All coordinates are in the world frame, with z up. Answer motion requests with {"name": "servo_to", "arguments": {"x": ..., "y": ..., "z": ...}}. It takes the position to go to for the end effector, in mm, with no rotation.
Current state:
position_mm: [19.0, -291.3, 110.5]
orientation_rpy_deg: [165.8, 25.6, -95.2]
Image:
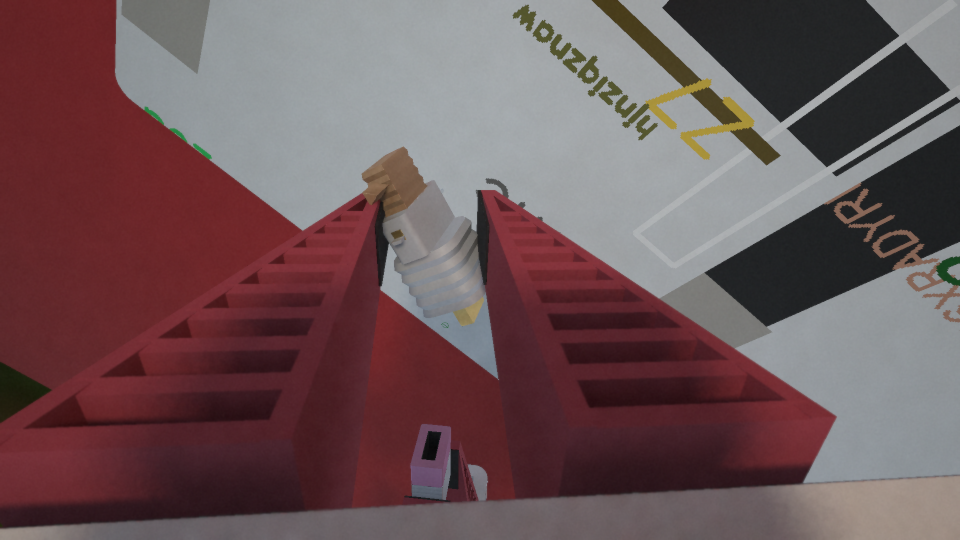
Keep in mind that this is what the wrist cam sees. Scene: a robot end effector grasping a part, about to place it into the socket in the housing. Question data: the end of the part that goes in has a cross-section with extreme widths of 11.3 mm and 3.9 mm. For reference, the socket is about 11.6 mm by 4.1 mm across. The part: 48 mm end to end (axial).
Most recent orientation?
[165.8, 25.6, -95.2]
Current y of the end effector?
-291.3
